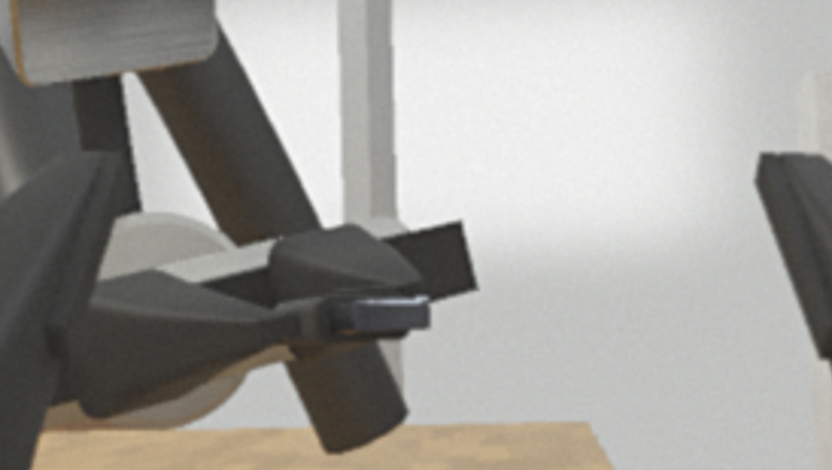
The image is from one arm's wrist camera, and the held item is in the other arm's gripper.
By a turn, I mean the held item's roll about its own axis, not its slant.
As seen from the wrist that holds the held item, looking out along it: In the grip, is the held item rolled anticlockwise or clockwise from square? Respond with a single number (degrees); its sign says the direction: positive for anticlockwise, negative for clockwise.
+12
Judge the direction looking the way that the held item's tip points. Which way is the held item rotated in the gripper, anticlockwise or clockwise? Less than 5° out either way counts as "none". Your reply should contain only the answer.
anticlockwise
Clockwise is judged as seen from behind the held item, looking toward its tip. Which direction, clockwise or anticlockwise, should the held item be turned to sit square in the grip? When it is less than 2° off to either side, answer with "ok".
clockwise
